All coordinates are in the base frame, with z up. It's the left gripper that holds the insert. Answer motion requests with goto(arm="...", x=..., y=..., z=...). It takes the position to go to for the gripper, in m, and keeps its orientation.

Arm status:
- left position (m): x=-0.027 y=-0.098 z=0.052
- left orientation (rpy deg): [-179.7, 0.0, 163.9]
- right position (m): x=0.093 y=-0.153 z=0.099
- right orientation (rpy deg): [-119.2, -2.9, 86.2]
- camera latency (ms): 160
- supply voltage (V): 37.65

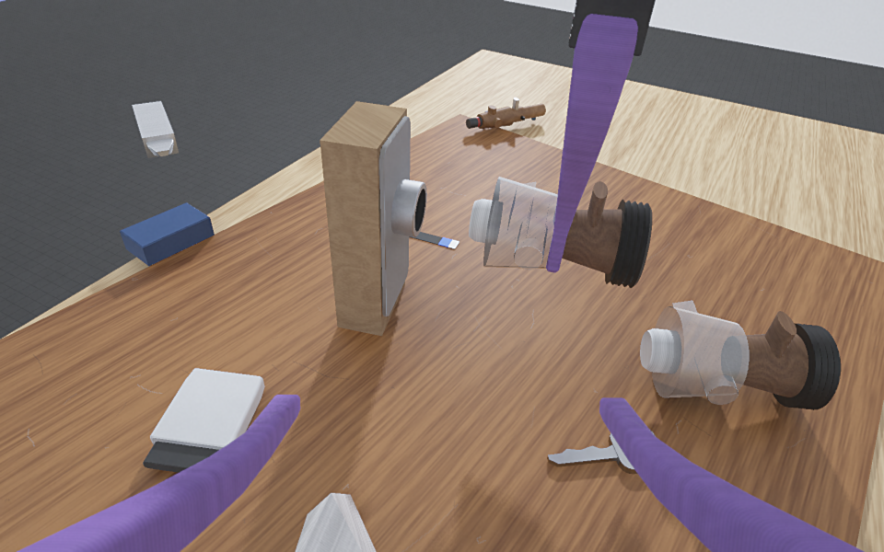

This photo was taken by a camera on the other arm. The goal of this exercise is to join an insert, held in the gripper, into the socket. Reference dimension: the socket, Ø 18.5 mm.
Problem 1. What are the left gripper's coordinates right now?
x=-0.027 y=-0.098 z=0.052
